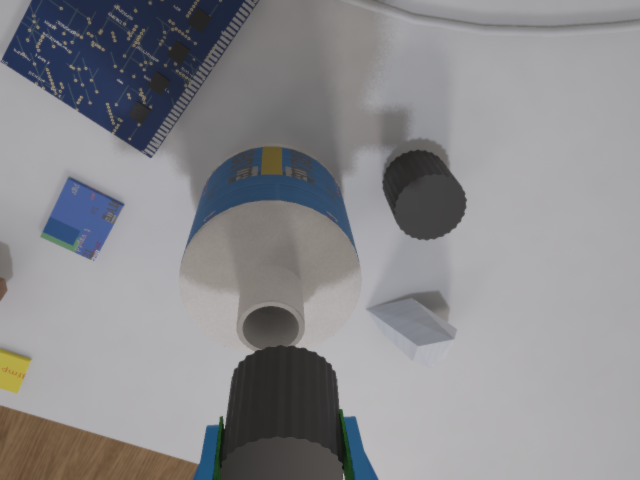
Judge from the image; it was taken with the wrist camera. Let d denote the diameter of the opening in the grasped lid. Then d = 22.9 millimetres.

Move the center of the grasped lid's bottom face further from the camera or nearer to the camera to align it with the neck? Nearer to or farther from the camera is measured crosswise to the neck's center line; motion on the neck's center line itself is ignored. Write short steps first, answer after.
Leading end at [284, 382], neck at [270, 328]
Gap along the axis ≈ 21.6 mm
Pushed straight on, it lands at [283, 332]
Its miss has a component of 3.3 px further from the camera
Scale that way ≈ 2.59 px/mm
Offset = 3.3 / 2.59 = 1.3 mm
Answer: Nearer

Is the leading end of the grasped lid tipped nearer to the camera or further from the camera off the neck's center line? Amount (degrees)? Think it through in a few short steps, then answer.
If it were straight, the grasped lid would be seen about 44° from end-on
It's seen about 49° from end-on
Its rear end leans 49 - 44 = 5° further from the camera, so its leading end points nearer to the camera
Answer: Nearer, 5°

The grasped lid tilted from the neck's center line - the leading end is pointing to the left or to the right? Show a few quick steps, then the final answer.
Leading end at [284, 382]
20 mm back along its center line: [282, 448]
If it were straight, that would be at [285, 443]
The difference has a component of 3.0 px to the left
At about 4.19 px/mm, that's 3.0 / 4.19 = 0.7 mm
Its rear end leans asin(0.7 / 20) = 2° that way, so its leading end points to the right
Answer: Right
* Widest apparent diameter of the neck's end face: 66 px
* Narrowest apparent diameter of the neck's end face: 52 px
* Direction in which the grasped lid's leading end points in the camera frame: [-0.03, -0.56, 0.83]
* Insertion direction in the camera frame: [-0.07, -0.49, 0.87]
